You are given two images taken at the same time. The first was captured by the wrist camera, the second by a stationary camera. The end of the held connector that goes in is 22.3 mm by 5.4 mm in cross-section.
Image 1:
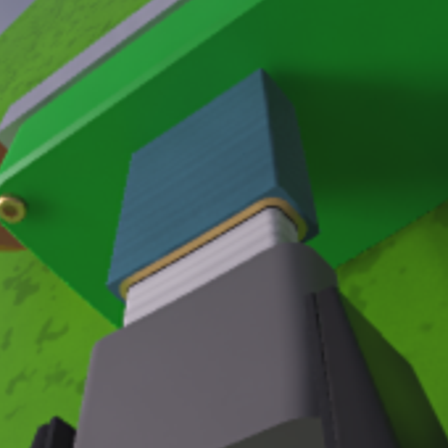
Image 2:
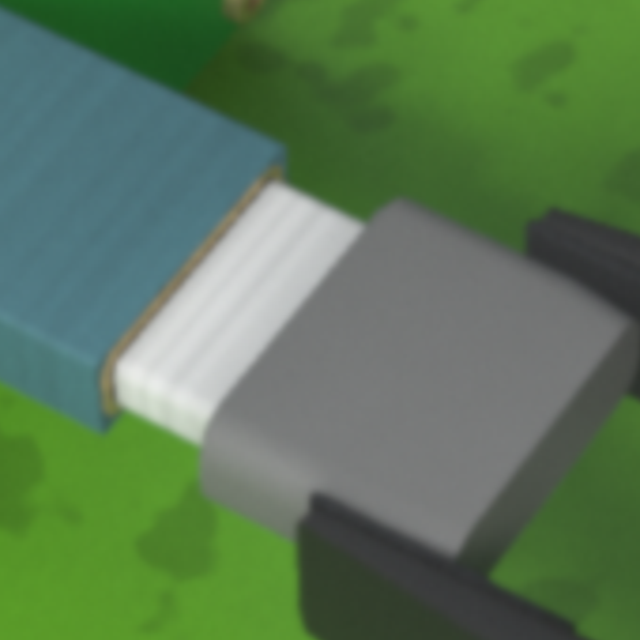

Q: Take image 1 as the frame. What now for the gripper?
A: It's lined up and straight, so push it straight in.
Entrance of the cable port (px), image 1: (210, 262)
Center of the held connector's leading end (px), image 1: (210, 263)
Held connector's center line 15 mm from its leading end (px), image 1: (208, 355)
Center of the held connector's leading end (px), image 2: (196, 289)
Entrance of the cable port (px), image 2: (194, 288)
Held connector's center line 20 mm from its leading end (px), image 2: (417, 400)
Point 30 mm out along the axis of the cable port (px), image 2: (529, 456)
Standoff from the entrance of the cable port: 0 mm
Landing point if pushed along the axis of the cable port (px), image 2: (194, 289)
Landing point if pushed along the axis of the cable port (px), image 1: (210, 262)
